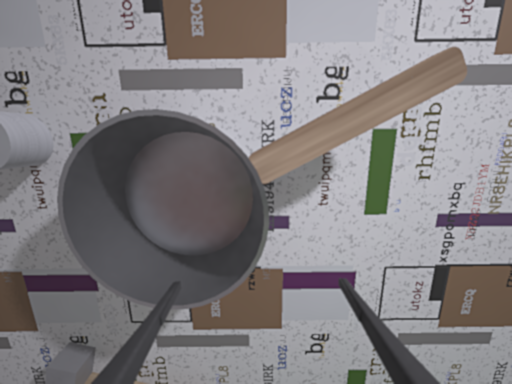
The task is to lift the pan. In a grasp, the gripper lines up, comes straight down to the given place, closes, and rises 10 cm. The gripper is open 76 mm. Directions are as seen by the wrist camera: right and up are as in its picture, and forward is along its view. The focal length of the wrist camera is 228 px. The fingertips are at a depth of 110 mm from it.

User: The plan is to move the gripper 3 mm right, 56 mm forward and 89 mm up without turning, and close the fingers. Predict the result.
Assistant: A finger hits the pan on the way in.

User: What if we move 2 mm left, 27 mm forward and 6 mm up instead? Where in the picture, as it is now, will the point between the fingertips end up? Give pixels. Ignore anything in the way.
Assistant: (256, 255)

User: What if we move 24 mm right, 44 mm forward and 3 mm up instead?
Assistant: (294, 252)

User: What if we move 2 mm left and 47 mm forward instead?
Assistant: (256, 256)

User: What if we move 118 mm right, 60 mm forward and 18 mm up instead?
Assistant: (416, 226)

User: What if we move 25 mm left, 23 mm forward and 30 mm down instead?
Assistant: (216, 319)

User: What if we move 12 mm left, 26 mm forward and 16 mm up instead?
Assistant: (238, 238)

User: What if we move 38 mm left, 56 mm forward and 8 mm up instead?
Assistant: (206, 241)
